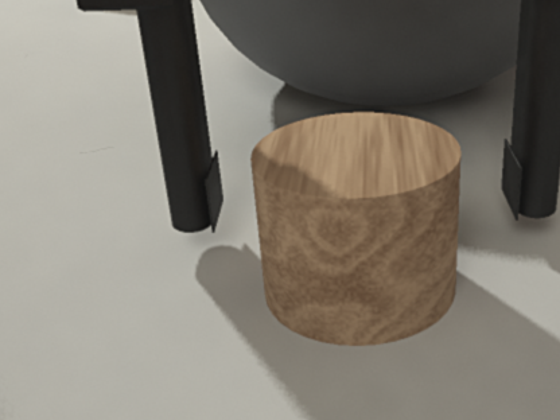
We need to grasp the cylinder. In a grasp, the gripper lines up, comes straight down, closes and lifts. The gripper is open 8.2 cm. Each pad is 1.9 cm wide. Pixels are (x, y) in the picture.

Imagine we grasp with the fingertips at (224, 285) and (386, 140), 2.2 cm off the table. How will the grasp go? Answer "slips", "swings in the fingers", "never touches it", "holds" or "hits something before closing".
holds
